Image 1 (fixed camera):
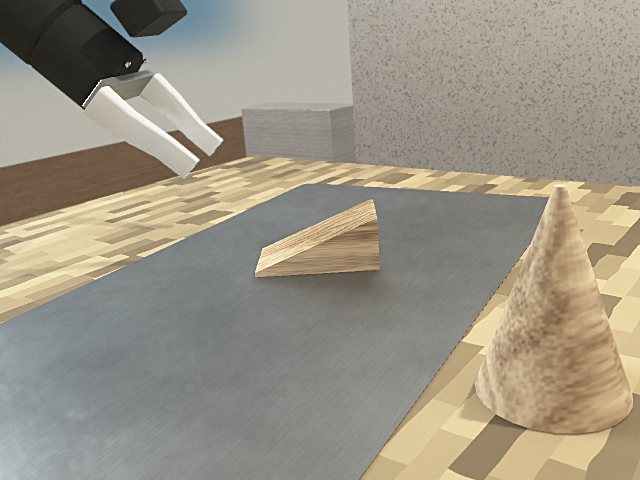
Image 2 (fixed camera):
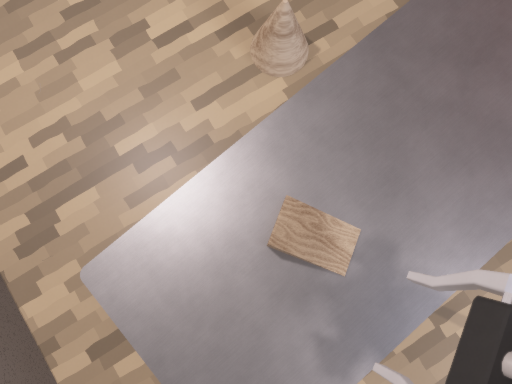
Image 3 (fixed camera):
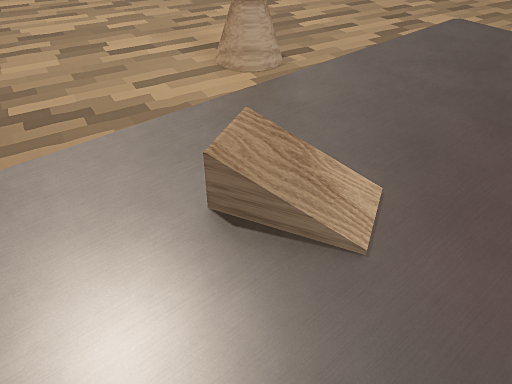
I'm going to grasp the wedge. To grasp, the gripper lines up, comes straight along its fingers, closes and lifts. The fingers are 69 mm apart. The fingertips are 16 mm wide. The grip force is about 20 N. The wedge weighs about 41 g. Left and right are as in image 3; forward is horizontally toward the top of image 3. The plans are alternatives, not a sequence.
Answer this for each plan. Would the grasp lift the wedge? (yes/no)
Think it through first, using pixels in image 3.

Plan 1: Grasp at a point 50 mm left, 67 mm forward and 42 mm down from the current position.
Open fingertips: [280, 213] and [328, 133]
Their height above the table: 24 mm
Way in: clear.
Between the pads: nothing. They close 3 mm short of it.
Answer: no

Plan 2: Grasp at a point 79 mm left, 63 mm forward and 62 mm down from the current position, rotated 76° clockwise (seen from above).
Open fingertips: [180, 195] and [317, 214]
Their height above the table: 3 mm
Way in: a finger hits the wedge at [317, 220].
Answer: no
